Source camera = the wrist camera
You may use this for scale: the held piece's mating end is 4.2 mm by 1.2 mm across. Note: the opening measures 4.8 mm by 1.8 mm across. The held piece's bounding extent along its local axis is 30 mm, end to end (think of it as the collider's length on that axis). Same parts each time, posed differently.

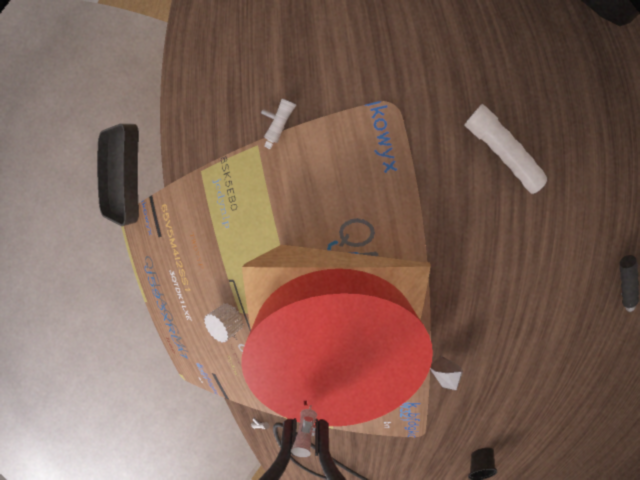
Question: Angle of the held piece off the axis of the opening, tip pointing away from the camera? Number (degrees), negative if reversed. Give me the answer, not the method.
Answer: 4

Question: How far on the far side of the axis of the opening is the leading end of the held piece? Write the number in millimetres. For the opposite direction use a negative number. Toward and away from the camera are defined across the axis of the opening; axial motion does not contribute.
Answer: 1.0
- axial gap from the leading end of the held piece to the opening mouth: 1.9 mm

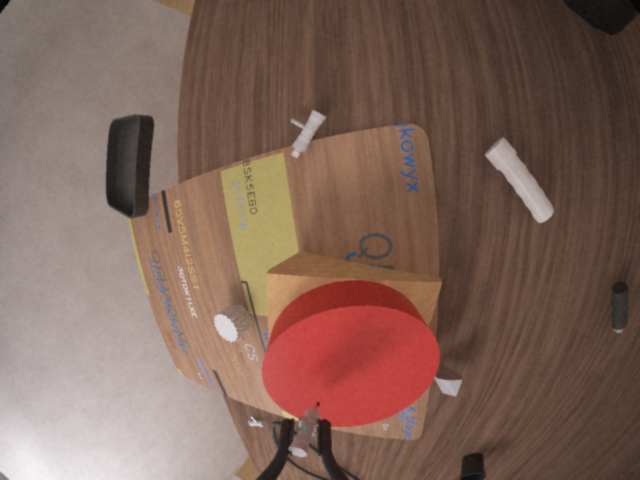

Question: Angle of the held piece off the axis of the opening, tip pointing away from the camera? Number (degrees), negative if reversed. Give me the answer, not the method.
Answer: 2

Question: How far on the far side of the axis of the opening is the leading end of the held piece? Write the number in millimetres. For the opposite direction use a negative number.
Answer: -6.1
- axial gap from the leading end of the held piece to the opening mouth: 6.4 mm

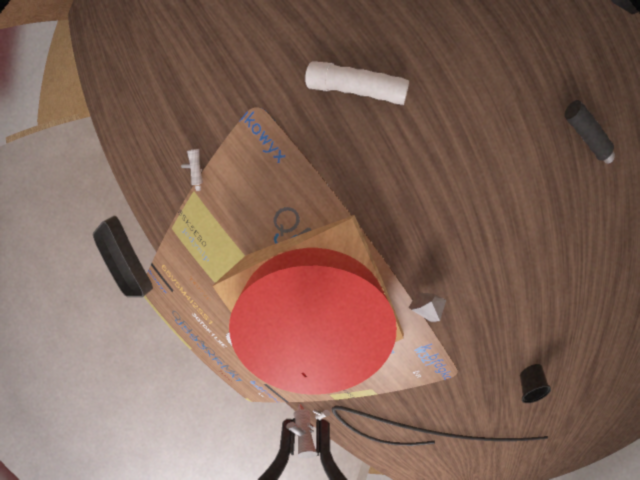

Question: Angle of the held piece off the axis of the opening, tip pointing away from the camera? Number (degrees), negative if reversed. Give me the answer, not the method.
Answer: -1

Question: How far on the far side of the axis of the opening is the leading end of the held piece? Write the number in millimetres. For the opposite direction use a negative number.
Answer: -3.0
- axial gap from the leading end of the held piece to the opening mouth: 26.1 mm

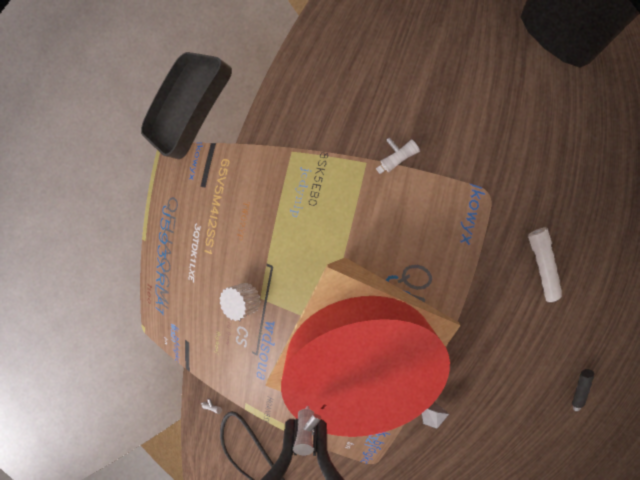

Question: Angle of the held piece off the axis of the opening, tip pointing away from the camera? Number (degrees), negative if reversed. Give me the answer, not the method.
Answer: 8

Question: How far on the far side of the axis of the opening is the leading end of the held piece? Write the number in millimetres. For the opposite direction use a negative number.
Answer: -4.8
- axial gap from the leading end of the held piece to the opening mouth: 5.2 mm

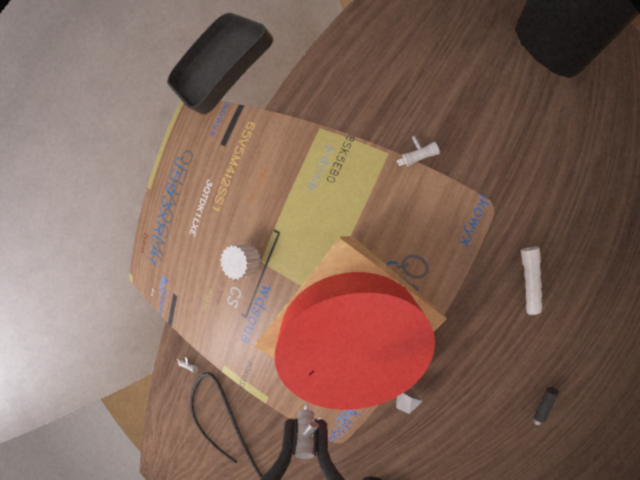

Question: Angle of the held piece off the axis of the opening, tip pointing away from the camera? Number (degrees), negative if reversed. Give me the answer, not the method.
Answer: -4

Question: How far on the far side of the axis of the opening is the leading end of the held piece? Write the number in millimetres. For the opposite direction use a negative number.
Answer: 3.7
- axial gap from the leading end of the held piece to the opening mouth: 22.1 mm

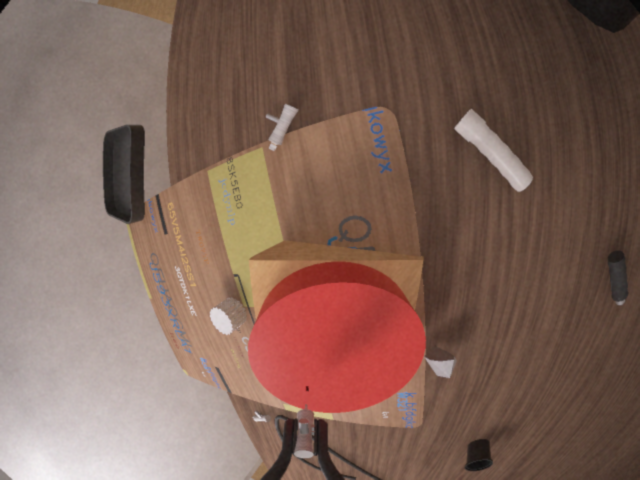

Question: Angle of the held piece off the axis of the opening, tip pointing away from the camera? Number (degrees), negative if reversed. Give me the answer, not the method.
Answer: 0

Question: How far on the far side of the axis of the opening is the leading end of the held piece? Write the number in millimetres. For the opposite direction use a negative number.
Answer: 0.0
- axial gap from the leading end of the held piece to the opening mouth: 12.9 mm

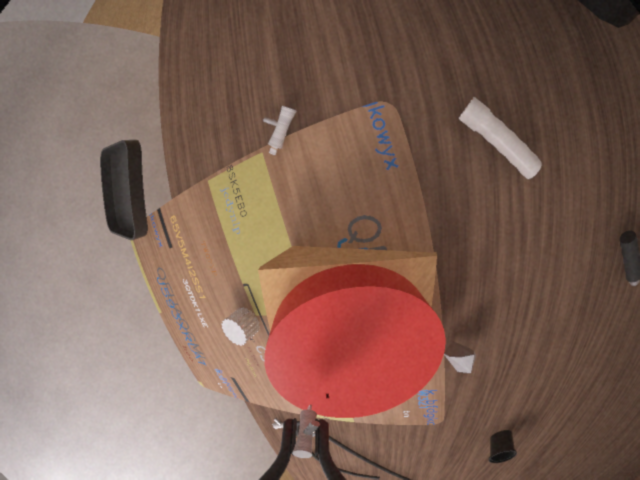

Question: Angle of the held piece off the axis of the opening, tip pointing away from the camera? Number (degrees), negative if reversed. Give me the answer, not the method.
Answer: -1

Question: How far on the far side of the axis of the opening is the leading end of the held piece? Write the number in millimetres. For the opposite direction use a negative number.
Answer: -1.0
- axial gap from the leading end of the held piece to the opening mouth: 8.2 mm

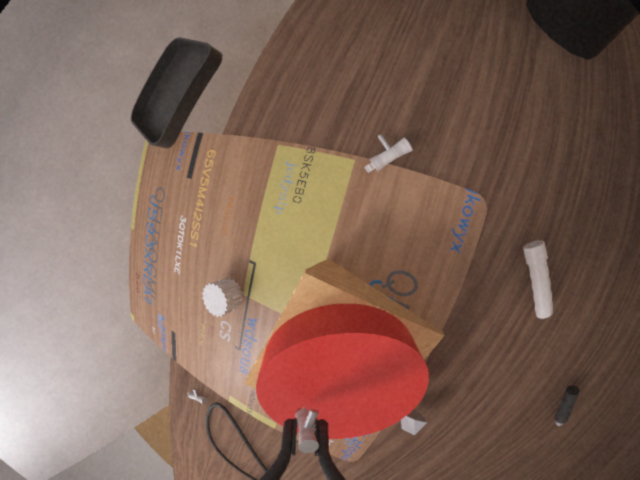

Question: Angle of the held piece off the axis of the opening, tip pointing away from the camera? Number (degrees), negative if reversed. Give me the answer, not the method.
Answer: 18

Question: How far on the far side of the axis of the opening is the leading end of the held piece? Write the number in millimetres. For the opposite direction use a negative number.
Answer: -6.8
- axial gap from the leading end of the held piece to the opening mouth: 3.6 mm
